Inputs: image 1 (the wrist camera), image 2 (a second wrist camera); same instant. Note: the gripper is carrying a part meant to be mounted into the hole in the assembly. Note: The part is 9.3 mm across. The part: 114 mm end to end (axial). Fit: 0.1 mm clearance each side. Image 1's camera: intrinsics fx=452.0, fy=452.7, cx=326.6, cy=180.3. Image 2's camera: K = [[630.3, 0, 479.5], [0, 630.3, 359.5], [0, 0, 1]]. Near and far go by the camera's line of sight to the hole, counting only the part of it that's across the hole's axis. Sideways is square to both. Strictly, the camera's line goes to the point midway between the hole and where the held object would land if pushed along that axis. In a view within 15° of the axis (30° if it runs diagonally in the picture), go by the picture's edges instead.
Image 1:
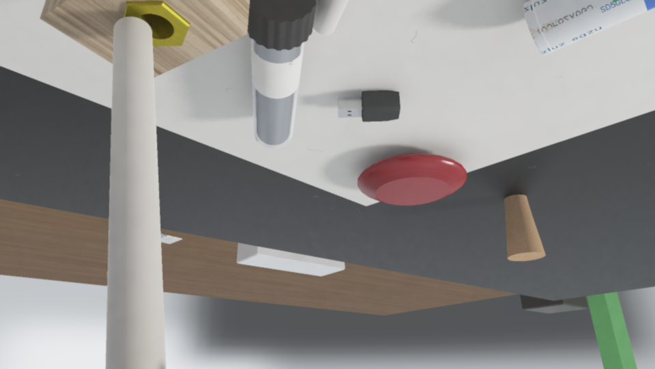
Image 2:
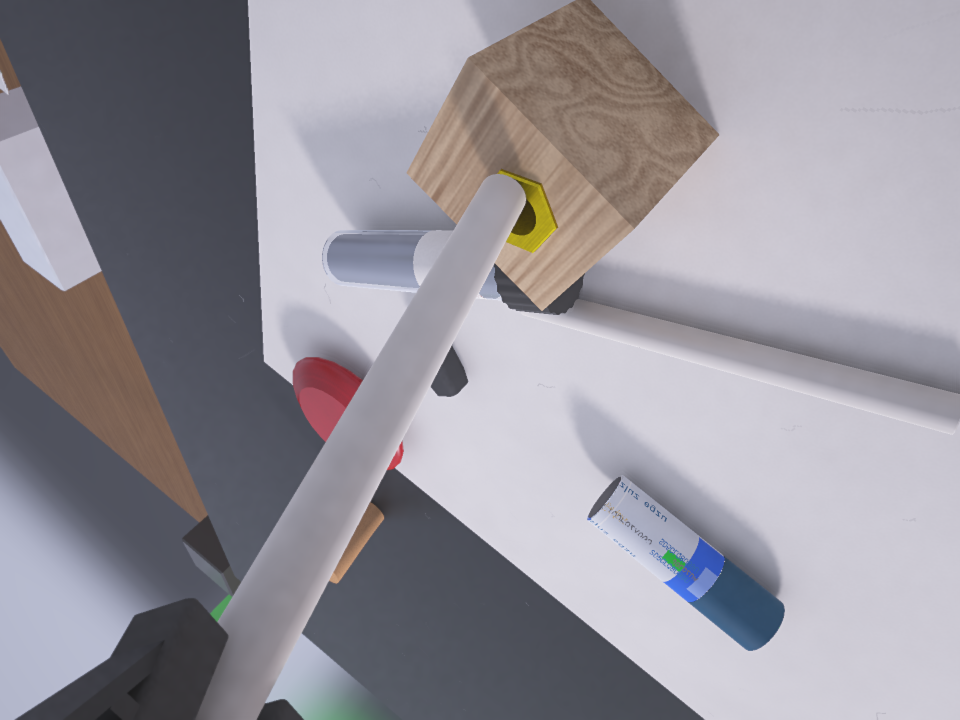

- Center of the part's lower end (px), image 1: [133, 31]
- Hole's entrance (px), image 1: [155, 26]
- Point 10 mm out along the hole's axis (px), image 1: [149, 57]
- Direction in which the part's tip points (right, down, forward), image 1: [-0.23, -0.82, 0.52]
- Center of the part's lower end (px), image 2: [503, 194]
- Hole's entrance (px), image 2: [515, 214]
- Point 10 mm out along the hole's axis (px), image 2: [487, 237]
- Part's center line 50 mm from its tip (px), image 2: [390, 396]
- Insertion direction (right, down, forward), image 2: [0.56, -0.59, 0.58]
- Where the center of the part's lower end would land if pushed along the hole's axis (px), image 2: [509, 189]
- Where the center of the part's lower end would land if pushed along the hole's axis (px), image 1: [134, 24]
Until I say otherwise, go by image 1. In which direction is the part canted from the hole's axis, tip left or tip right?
Left
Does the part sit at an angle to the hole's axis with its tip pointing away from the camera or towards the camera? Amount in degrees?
Away, 13 degrees
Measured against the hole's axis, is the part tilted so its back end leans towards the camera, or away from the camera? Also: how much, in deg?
Towards, 13 degrees
